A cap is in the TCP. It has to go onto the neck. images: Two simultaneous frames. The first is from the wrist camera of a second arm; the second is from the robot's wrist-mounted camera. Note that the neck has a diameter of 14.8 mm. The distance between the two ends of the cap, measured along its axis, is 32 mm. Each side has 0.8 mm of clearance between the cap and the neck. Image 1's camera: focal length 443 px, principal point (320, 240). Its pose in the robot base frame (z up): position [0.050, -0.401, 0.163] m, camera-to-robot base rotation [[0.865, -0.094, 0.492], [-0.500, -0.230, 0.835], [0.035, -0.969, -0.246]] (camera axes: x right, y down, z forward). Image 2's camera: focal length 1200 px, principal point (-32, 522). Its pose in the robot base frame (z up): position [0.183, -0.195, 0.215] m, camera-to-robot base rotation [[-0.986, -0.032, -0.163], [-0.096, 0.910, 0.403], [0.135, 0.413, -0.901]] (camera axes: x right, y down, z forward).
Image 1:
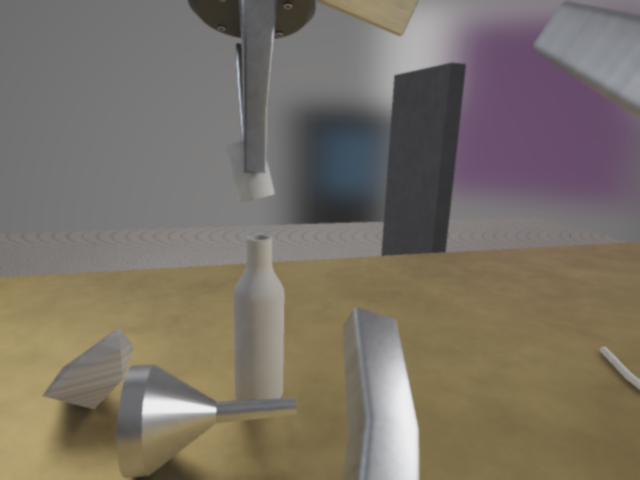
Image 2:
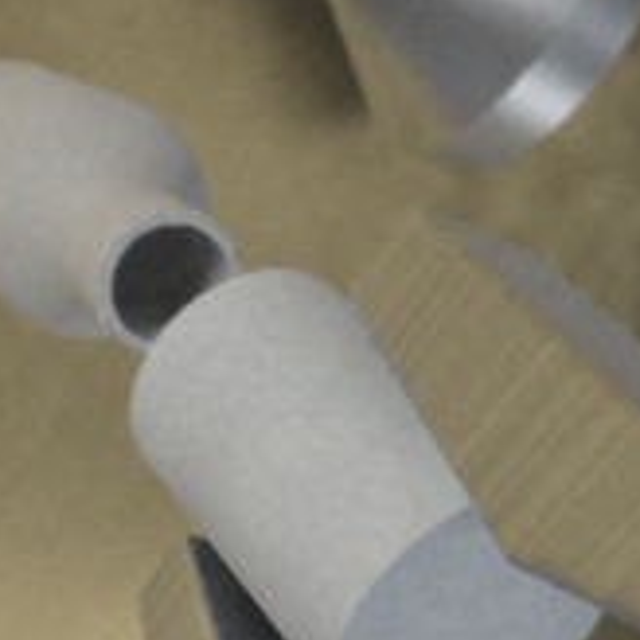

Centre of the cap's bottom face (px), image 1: (256, 197)
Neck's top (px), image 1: (259, 237)
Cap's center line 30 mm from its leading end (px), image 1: (243, 144)
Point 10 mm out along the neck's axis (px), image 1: (259, 220)
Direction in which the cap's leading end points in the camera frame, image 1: [0.21, 0.96, 0.18]
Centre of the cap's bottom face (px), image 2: (243, 383)
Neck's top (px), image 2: (170, 284)
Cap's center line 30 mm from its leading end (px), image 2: (462, 603)
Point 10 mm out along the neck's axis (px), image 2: (201, 310)
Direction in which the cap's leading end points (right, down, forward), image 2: [-0.30, -0.56, 0.77]
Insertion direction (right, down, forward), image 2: [-0.14, -0.41, 0.90]
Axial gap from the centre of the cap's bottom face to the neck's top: 22.5 mm
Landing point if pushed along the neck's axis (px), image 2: (167, 314)
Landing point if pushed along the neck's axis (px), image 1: (256, 236)
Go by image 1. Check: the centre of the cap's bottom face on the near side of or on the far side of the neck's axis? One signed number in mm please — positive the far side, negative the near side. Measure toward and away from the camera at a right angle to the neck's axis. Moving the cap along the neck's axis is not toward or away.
2.7
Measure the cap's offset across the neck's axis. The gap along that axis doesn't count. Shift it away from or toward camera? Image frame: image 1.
Toward
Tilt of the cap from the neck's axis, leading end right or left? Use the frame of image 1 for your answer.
Right
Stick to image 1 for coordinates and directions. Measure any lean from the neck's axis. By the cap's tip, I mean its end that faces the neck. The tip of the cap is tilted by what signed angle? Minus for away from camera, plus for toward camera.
+5°
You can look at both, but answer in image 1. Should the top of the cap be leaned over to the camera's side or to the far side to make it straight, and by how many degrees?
To the camera's side, 5 degrees.
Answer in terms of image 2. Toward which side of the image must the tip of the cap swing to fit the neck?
Right
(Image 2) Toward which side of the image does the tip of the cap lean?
Left
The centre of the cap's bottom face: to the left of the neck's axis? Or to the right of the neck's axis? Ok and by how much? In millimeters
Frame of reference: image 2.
Left, 0.1 mm
